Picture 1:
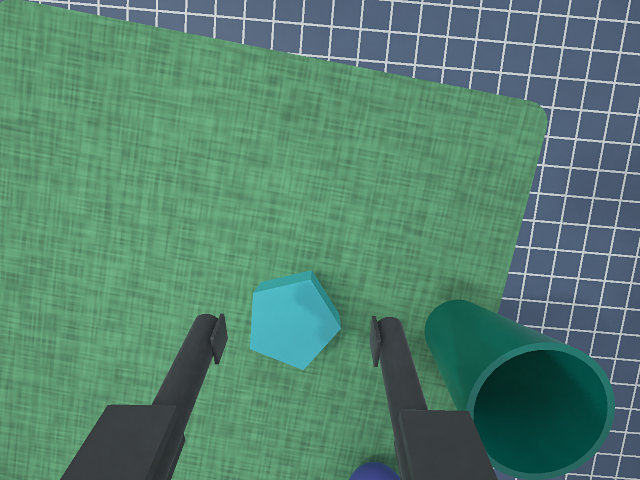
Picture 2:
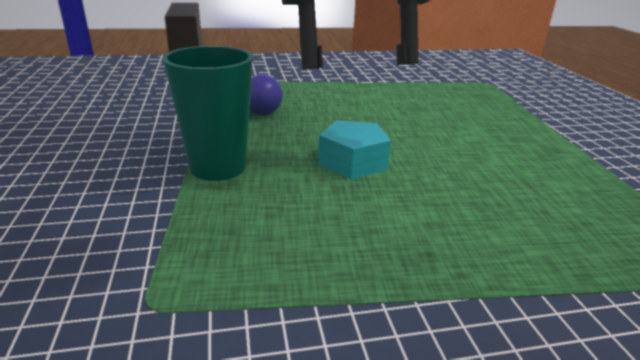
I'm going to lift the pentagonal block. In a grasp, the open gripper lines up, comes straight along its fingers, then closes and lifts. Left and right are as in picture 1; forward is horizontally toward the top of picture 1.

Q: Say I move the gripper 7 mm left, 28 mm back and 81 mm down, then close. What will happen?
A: It's held firmly, and lifts cleanly.

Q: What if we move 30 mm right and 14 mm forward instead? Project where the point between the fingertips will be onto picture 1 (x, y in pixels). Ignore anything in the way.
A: (363, 297)

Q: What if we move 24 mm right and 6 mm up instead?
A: (350, 332)

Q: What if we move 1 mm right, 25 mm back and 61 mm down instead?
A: (306, 328)

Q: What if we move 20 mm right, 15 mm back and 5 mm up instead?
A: (340, 362)
